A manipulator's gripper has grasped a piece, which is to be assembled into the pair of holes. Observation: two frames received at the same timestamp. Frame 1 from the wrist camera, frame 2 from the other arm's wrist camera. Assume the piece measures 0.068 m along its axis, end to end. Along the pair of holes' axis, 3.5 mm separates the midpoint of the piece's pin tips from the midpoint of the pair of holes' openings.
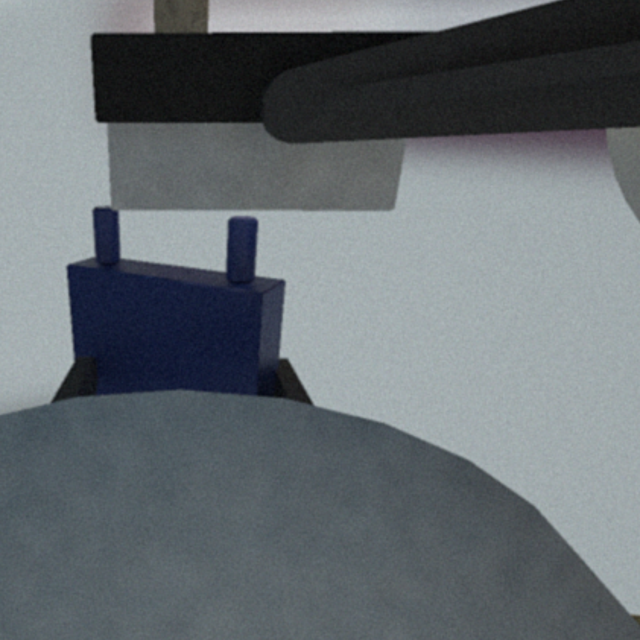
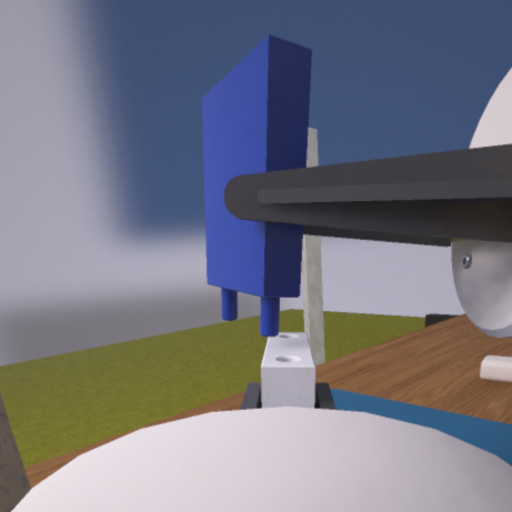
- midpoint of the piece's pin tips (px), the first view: (169, 211)
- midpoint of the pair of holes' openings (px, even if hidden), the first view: (247, 204)
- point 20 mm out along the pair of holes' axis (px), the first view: (241, 315)
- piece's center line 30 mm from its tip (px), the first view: (170, 354)
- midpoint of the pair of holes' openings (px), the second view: (288, 346)
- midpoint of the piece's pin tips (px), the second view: (247, 326)
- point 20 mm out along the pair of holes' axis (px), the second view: (288, 276)
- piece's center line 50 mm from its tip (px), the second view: (248, 152)
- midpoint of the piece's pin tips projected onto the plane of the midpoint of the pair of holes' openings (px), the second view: (247, 337)
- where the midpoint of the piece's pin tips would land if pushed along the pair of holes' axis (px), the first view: (169, 193)
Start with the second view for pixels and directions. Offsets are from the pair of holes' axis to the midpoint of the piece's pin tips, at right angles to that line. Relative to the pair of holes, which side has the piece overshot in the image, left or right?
Left
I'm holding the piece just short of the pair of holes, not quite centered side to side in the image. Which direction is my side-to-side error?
Leftward.
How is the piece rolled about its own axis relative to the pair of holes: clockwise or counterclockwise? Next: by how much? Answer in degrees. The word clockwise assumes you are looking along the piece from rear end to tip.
counterclockwise, 30°
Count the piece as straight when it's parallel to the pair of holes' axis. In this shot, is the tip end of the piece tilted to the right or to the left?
It's tilted to the left.
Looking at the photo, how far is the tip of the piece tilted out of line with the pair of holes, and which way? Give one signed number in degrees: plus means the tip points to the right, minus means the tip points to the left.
-2°
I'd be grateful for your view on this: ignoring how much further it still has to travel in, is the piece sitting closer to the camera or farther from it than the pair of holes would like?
farther
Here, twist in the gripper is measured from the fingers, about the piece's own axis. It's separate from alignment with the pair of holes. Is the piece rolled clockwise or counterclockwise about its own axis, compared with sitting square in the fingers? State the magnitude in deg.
counterclockwise, 30°
